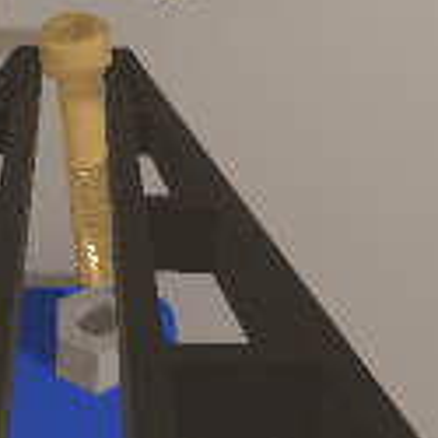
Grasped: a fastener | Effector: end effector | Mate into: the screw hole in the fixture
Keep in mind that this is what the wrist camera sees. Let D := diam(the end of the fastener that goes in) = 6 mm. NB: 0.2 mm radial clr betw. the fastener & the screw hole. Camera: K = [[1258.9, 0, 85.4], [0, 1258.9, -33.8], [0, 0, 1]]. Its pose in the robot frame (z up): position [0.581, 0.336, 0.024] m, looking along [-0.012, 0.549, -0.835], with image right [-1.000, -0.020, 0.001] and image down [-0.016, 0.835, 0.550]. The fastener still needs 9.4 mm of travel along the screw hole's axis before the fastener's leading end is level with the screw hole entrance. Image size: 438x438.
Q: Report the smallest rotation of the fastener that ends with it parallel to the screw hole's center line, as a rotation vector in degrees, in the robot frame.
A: [-5, 0, -6]
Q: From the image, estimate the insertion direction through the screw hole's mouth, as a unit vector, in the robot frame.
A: [0.00, 1.00, 0.00]
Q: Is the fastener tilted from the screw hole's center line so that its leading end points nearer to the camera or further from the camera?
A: Nearer
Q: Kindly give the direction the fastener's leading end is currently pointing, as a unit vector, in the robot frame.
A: [-0.10, 0.99, 0.10]
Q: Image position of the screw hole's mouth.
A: (97, 318)
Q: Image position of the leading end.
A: (98, 273)
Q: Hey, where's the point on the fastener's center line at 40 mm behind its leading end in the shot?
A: (73, 37)
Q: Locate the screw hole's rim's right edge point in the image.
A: (119, 319)
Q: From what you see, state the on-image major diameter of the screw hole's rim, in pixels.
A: 43 px
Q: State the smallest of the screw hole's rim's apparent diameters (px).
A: 34 px
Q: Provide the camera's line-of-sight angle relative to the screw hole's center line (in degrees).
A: 41.1°
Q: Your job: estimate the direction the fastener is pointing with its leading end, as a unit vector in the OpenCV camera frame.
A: [0.08, 0.88, 0.47]
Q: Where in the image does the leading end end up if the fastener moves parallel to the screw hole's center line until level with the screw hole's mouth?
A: (96, 317)
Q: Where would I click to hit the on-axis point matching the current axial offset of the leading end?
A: (99, 274)
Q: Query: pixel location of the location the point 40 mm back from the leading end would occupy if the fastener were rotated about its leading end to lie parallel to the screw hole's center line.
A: (106, 53)
